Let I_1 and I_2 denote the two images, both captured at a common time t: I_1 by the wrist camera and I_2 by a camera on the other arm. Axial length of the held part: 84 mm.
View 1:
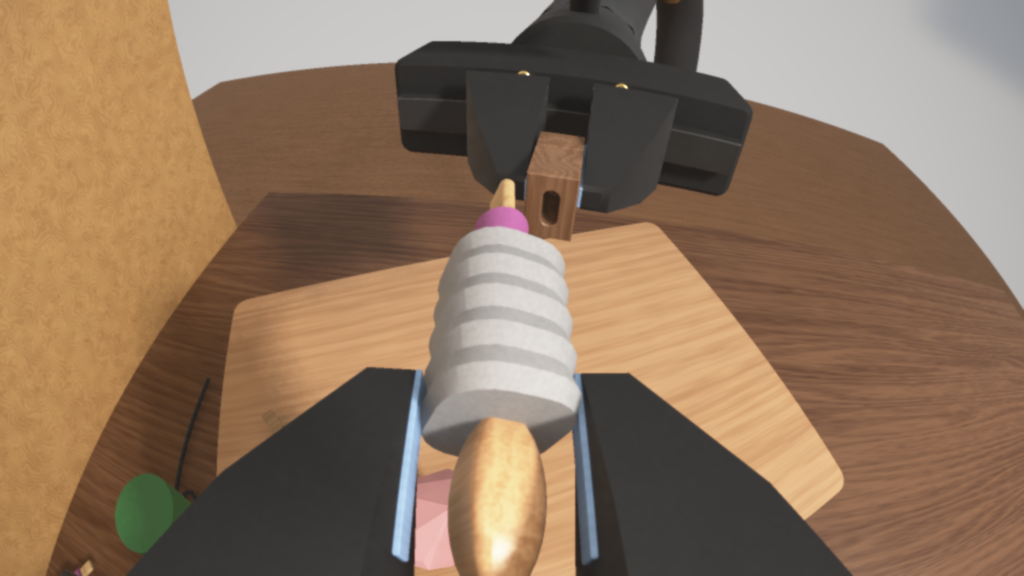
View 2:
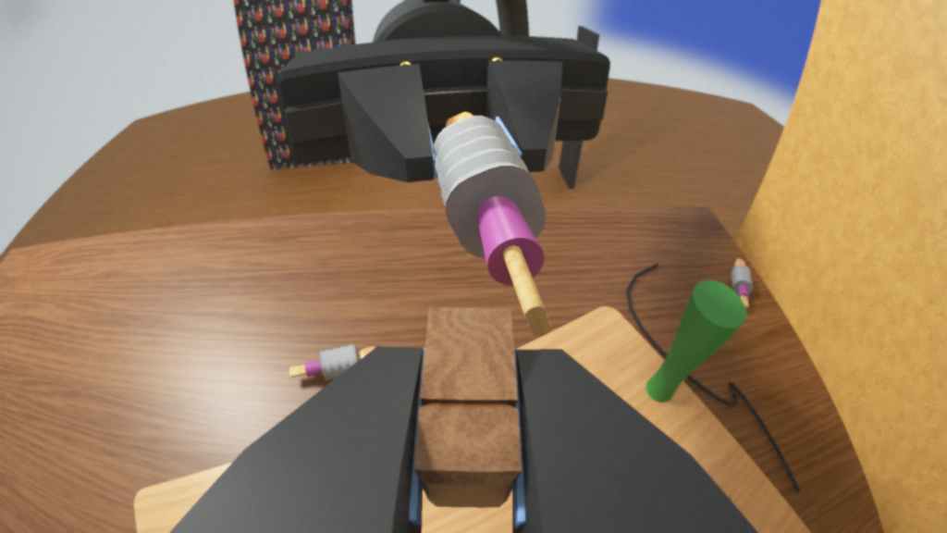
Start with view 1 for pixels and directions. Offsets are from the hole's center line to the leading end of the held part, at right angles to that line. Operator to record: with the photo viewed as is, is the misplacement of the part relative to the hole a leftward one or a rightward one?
Leftward
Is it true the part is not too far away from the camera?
Yes
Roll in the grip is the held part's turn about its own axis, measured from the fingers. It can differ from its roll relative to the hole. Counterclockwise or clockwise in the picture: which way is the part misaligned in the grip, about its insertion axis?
clockwise
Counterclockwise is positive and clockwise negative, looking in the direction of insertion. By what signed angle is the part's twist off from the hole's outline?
-22°
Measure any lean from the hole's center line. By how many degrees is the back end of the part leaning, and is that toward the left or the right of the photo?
11°, toward the right.
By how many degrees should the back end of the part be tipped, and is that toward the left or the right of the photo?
11°, toward the left.
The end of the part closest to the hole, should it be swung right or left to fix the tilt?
It should be swung right.
